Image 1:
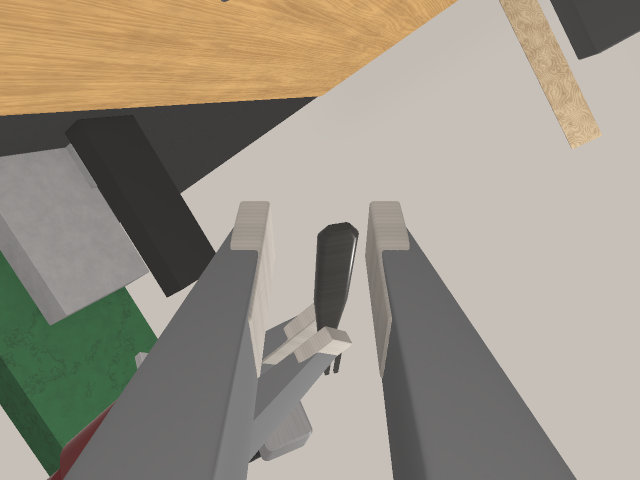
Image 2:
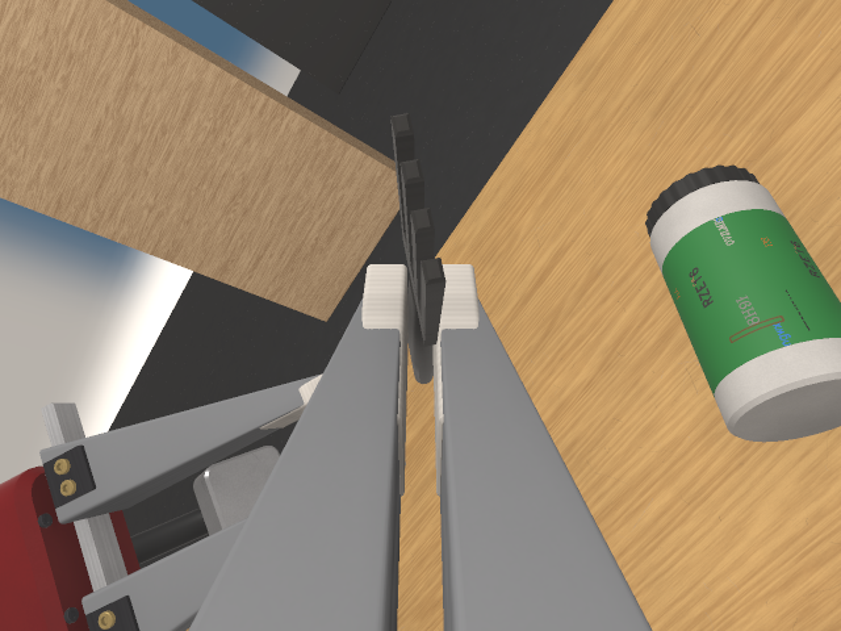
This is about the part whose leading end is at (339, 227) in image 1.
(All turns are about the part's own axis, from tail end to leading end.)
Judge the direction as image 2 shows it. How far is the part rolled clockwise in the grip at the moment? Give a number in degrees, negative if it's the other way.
-11

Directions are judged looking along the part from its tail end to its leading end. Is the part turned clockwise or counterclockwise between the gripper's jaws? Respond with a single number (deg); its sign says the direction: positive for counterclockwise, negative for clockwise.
11

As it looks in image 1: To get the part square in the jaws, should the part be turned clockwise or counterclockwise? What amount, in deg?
counterclockwise, 11°
